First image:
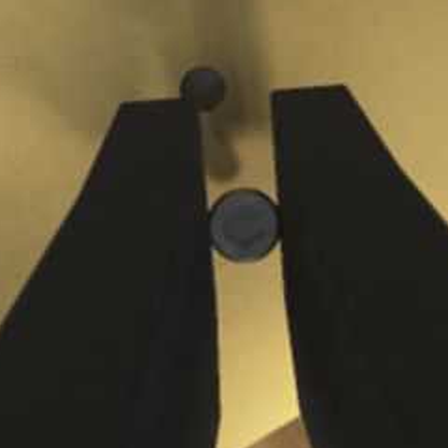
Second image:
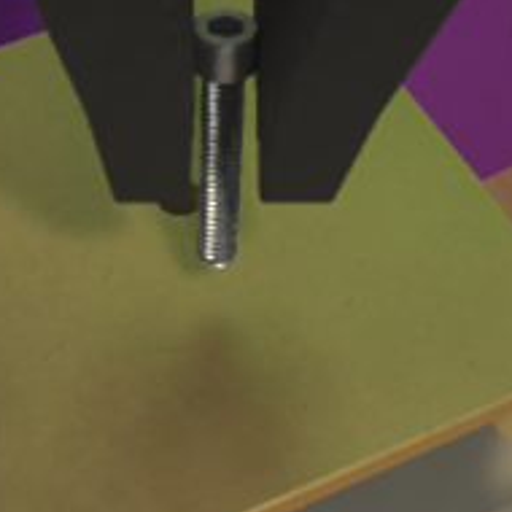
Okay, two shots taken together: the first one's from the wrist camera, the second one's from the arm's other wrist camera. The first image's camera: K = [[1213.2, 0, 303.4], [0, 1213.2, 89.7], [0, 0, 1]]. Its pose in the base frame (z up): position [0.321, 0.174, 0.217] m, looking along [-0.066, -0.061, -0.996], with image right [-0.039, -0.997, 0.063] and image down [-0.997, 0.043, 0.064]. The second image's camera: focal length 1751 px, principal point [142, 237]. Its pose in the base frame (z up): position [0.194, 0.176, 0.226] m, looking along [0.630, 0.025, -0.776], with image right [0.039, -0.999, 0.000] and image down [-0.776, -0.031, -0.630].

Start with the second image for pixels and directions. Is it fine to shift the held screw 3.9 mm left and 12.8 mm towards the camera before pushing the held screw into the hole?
No. That move goes the wrong way. Swing the held screw's rear end 8° towards the camera, pivoting on its leading end. Move the held screw 3.9 mm left and 12.8 mm away from the camera. Then push it straight in.
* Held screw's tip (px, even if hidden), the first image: [243, 215]
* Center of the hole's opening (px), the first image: [202, 89]
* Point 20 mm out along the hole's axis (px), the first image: [198, 103]
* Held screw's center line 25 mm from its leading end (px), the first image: [244, 224]
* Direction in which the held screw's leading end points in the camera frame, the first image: [-0.05, 0.07, 1.00]
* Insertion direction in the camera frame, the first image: [-0.06, -0.06, 1.00]
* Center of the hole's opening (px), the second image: [180, 197]
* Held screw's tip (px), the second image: [216, 254]
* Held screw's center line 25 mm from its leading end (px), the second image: [224, 48]
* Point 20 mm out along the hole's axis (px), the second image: [183, 62]
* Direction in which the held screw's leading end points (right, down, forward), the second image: [0.00, 0.73, 0.68]
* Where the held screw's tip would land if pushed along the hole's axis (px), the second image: [214, 295]
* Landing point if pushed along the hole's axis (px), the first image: [242, 205]
